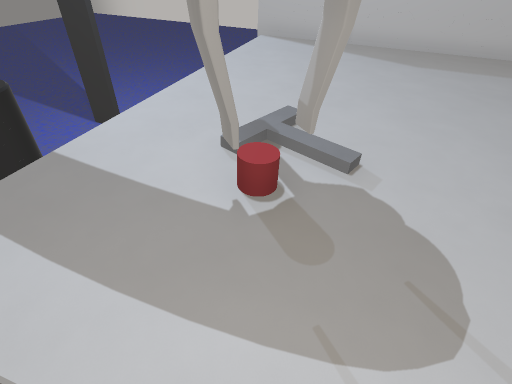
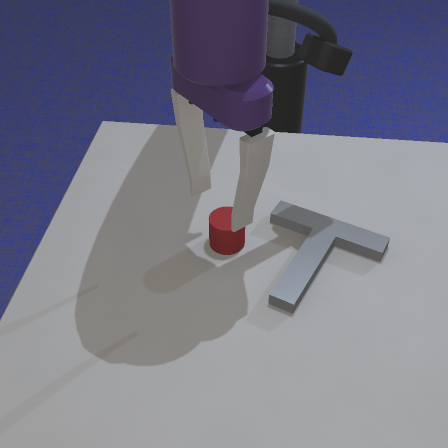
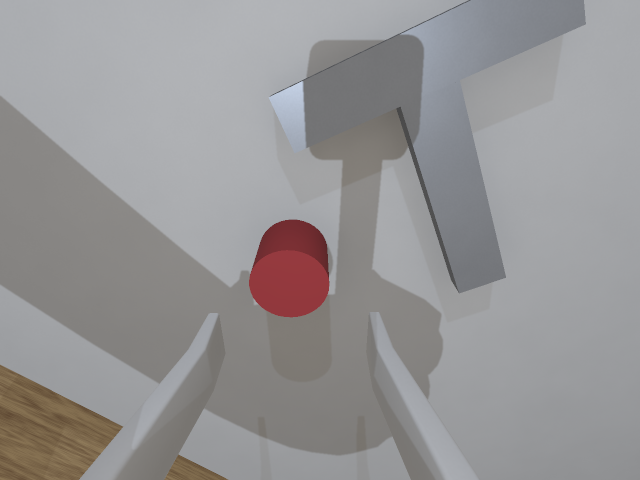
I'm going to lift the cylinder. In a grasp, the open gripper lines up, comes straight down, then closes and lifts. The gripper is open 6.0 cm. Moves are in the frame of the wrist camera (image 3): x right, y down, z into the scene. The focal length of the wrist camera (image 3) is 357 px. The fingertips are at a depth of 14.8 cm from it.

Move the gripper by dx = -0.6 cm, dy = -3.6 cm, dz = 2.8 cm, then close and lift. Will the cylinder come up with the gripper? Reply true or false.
true

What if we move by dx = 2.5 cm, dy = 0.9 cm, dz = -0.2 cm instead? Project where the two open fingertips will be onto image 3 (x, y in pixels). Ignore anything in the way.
[283, 358] and [429, 356]

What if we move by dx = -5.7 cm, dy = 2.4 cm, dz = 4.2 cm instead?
[136, 359] and [249, 358]

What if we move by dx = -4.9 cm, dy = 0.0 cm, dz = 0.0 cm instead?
[104, 334] and [249, 333]

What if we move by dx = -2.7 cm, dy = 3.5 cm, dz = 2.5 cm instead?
[180, 392] and [304, 391]

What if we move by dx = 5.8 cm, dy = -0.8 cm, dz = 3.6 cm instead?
[355, 300] and [471, 299]

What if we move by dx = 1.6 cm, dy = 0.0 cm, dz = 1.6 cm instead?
[266, 325] and [396, 324]

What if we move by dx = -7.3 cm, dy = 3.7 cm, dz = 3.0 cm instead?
[93, 392] and [213, 390]

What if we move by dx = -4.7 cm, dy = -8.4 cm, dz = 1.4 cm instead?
[126, 140] and [258, 139]
